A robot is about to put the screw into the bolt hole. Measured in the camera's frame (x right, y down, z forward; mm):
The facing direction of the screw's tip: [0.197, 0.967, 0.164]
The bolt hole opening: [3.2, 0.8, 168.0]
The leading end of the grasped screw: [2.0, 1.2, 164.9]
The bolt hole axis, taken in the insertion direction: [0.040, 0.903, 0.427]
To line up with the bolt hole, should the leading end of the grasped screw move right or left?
Right
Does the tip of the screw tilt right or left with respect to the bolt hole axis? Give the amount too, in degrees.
Right, 9°
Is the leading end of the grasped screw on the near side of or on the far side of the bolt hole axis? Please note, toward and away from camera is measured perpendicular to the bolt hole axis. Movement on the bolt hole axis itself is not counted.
Near side
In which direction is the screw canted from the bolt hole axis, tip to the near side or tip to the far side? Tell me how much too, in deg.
Near side, 16°
